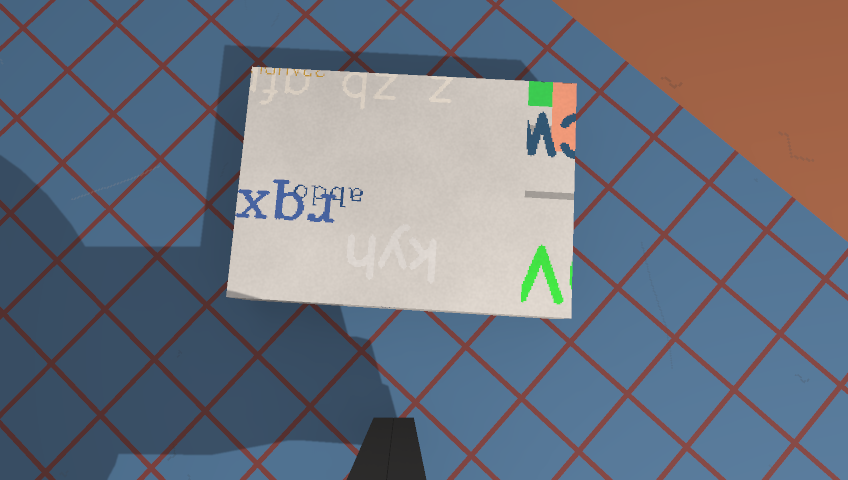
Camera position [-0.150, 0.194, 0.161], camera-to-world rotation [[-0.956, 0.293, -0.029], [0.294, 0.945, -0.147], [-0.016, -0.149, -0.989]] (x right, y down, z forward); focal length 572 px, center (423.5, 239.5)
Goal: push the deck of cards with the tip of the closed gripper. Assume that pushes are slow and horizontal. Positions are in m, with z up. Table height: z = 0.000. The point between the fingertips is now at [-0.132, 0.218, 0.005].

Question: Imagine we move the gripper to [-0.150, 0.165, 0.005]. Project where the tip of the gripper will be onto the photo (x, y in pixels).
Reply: [403, 224]

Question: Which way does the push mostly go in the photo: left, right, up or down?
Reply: up

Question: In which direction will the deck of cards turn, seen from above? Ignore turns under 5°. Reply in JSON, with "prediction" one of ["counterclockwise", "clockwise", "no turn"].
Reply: {"prediction": "no turn"}
